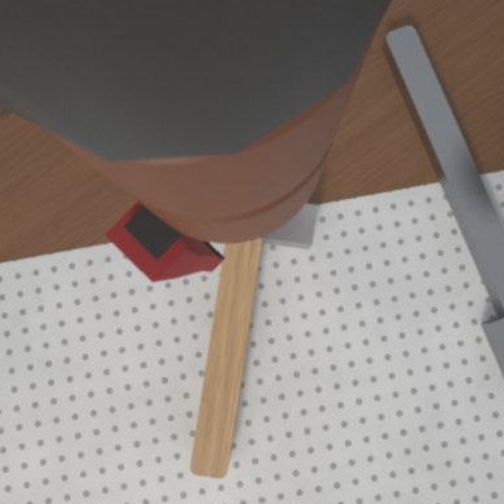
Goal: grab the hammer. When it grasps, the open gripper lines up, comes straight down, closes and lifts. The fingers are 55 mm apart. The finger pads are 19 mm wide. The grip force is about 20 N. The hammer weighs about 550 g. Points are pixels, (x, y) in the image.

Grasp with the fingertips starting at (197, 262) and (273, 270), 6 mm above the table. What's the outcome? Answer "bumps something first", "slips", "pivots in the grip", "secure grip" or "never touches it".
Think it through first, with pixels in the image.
Way in: clear.
The fingers overlap it by 14 mm from their tips.
Width at the pads: 25 mm
Once gripped, the pads press on it head-on.
Weight: about 550 g
Center of mass: (250, 231), 25 mm horizontally from the middle of where it's gripped
The pads can hold that.
Answer: secure grip
